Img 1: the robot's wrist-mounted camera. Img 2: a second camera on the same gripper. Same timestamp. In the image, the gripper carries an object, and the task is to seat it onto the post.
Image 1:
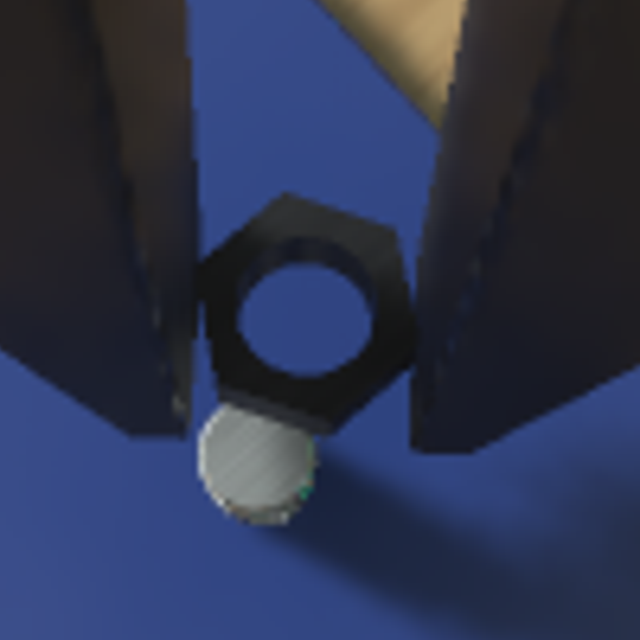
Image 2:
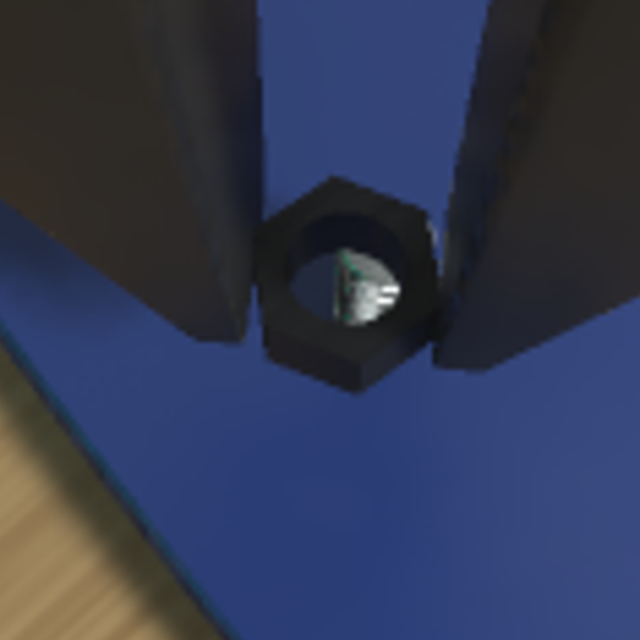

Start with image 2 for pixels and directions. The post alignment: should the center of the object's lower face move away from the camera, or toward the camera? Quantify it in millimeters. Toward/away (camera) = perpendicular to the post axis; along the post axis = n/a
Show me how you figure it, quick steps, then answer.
Leading end at [344, 304], post at [388, 240]
Gap along the axis ≈ 4.7 mm
Pushed straight on, it lands at [342, 326]
Its miss has a component of 90.1 px toward the camera
Scale that way ≈ 9.23 px/mm
Offset = 90.1 / 9.23 = 9.8 mm
Final answer: 9.8 mm away
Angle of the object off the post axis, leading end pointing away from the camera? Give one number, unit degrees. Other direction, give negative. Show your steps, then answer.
If it were straight, the object would be seen about 26° from end-on
It's seen about 23° from end-on
Its top leans 26 - 23 = 3° toward the camera, so its leading end points away from the camera
Final answer: 3
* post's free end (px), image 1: [256, 453]
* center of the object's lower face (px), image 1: [305, 329]
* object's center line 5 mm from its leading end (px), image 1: [306, 315]
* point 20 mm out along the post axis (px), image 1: [251, 423]
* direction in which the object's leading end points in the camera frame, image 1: [-0.09, 0.19, 0.98]
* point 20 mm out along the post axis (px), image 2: [401, 133]
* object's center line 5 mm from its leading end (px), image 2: [345, 282]
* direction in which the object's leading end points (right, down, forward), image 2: [-0.10, 0.39, 0.91]
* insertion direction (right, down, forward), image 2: [-0.11, 0.43, 0.90]
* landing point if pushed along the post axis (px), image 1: [304, 338]
